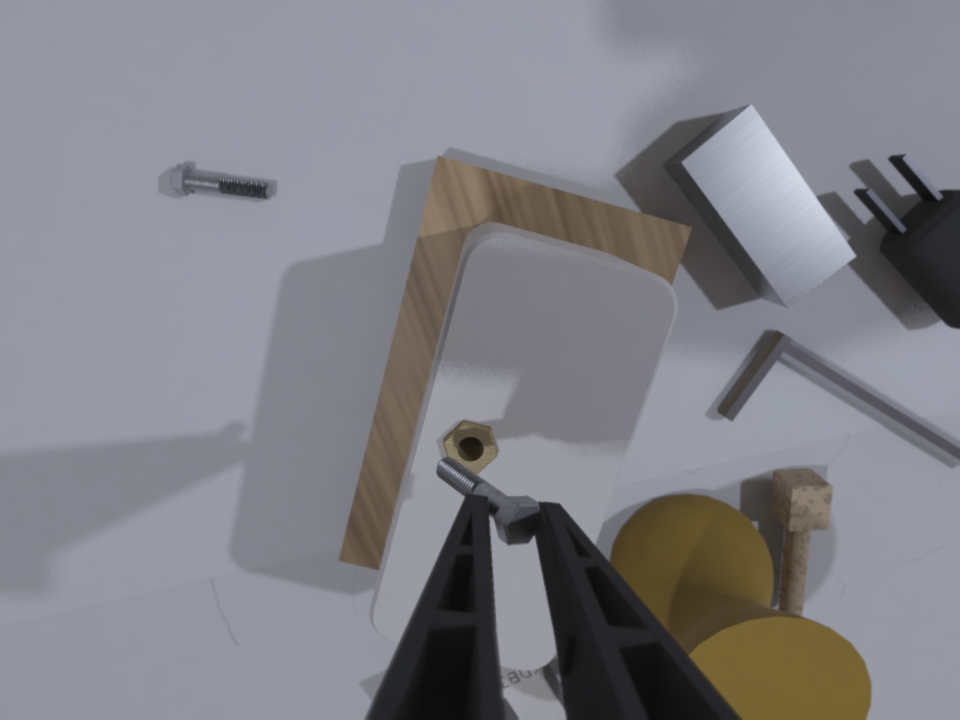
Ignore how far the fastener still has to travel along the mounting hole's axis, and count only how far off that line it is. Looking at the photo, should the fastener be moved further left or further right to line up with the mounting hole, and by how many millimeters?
Further right, 5.2 mm
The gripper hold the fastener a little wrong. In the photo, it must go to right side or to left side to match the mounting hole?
Right side
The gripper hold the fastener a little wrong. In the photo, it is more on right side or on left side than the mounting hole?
Left side
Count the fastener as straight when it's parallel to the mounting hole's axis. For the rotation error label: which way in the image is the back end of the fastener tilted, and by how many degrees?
Right, 32°
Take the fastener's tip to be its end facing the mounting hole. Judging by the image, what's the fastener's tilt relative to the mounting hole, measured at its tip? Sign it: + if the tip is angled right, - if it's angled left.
-32°
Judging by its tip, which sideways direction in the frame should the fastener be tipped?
Right
